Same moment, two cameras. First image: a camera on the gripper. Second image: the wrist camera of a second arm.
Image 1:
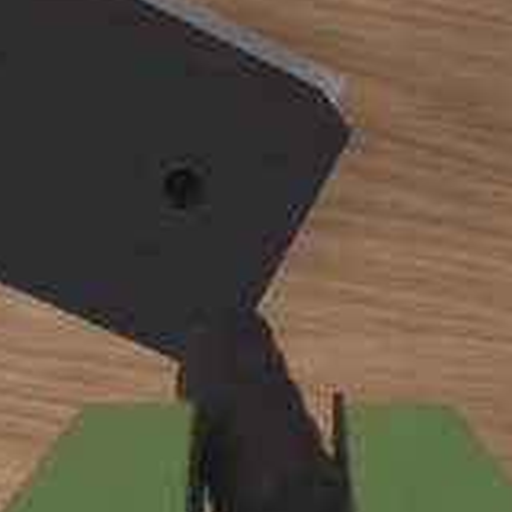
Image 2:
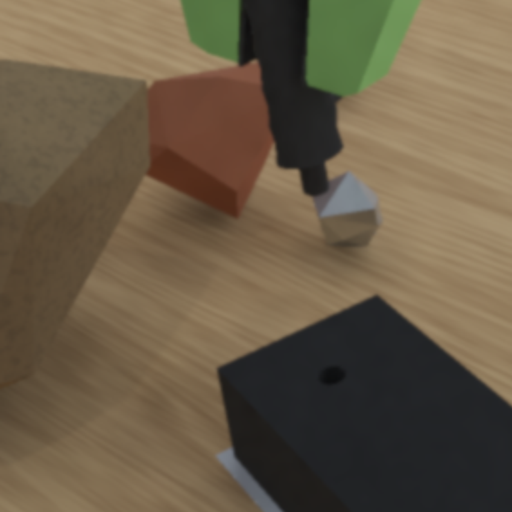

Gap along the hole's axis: 30.1 mm

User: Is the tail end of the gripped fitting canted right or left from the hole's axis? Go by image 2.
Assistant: Left

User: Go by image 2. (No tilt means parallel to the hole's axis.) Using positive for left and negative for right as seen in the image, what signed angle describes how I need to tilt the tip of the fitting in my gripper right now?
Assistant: 2.3°
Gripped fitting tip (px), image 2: x=316, y=189

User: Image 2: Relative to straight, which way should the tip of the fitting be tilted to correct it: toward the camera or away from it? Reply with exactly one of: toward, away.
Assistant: away
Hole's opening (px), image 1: x=182, y=189

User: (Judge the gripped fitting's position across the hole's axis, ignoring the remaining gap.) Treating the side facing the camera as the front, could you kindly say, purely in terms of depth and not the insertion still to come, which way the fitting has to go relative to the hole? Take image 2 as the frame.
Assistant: Toward the front

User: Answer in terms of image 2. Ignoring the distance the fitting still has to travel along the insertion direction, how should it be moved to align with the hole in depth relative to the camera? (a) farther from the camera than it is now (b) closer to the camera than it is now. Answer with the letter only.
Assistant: b
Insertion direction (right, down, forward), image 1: [-0.14, -0.18, 0.97]
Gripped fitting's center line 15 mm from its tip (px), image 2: x=298, y=88
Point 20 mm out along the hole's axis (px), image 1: x=202, y=262
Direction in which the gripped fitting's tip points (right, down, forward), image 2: [0.12, 0.84, 0.52]
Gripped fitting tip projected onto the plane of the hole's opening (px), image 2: x=340, y=365
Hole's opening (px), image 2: x=331, y=374
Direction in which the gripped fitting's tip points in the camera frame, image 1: [-0.19, -0.18, 0.97]
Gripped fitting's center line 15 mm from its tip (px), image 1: x=247, y=425

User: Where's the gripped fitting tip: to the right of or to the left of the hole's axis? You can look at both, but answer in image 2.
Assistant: Right

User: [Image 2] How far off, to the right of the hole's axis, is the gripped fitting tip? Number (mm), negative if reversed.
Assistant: 1.4
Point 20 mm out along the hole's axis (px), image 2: x=315, y=261
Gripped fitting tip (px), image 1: x=214, y=337
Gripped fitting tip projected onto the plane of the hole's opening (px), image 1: x=182, y=213

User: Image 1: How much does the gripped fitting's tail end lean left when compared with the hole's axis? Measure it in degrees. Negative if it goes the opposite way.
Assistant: -2.9

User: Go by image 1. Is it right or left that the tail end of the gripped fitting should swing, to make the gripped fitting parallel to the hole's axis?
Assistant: Left
